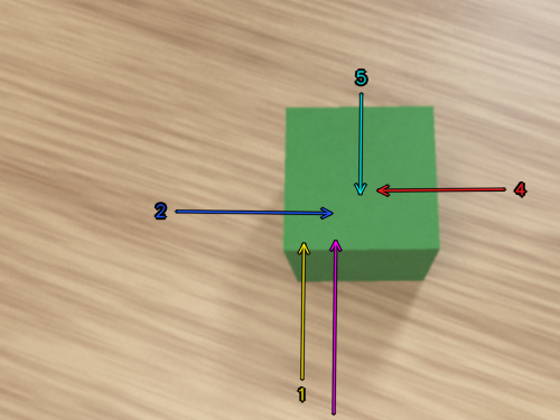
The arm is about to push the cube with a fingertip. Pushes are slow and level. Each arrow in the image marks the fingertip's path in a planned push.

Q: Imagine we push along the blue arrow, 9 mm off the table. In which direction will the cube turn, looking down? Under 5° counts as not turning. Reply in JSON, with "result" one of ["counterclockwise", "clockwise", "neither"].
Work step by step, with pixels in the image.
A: The push goes from (176, 211) to (331, 213).
In the image, it goes mostly right.
The center of mass is at (360, 200). Projected to the push's height, it's at (360, 212).
The push's line passes through the center of mass.
Pushing right, through the center of mass, slides it with almost no turn.
Answer: {"result": "neither"}
